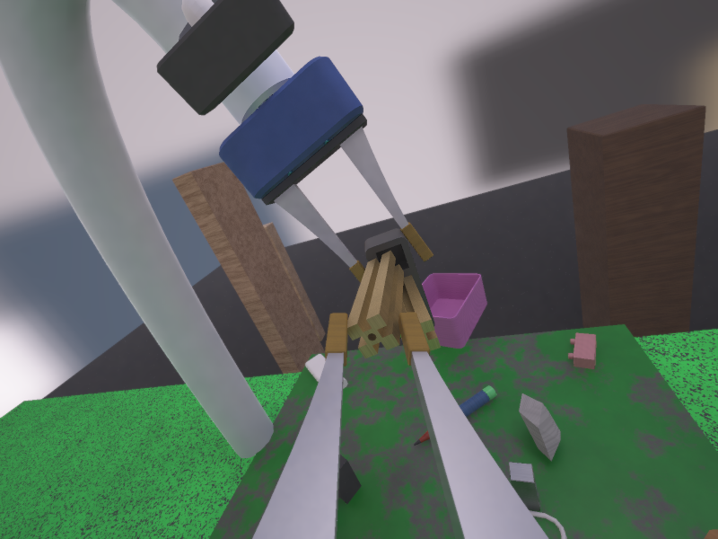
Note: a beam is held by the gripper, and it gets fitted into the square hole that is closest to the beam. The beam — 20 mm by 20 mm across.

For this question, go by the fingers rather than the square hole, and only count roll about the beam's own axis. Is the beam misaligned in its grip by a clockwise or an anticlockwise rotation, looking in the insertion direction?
Anticlockwise
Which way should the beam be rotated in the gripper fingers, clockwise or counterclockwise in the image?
Clockwise
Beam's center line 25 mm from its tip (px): (383, 281)
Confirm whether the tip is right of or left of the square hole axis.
Left
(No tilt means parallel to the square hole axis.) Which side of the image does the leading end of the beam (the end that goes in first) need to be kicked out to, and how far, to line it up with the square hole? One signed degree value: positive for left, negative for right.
10°
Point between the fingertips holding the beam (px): (373, 319)
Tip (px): (385, 267)
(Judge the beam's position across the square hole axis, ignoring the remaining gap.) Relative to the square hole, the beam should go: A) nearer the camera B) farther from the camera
A
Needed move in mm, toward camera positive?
2.2 mm
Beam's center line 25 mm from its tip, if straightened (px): (388, 279)
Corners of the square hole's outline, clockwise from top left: (375, 252), (401, 243), (409, 267), (384, 276)
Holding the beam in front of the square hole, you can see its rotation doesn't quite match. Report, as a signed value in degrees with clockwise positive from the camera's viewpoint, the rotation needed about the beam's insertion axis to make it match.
+11 degrees
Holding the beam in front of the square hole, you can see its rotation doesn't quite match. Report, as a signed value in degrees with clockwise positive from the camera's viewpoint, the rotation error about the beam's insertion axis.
-11 degrees
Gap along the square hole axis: 4.3 mm
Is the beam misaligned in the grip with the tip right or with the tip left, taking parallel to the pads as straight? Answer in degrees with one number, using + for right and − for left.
10
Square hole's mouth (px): (392, 260)
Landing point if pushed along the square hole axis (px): (385, 265)
